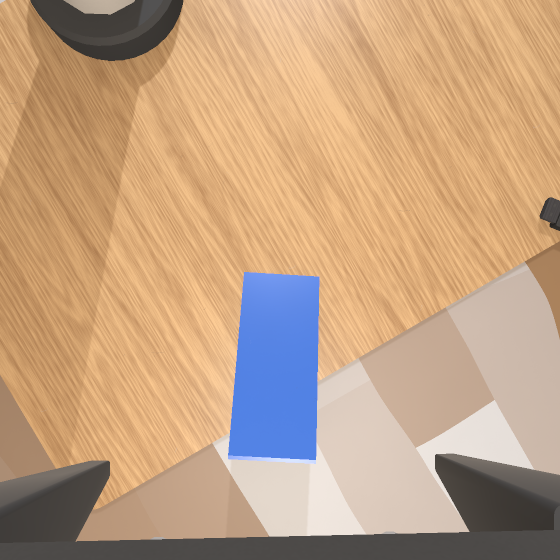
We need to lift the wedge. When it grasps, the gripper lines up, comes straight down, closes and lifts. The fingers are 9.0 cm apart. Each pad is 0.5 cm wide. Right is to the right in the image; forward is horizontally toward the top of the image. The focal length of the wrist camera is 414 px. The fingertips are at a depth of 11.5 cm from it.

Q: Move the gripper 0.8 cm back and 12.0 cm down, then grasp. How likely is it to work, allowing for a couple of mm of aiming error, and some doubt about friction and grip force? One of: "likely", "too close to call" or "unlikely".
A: unlikely

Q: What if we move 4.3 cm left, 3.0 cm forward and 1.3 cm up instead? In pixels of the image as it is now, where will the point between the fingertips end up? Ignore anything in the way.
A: (95, 368)
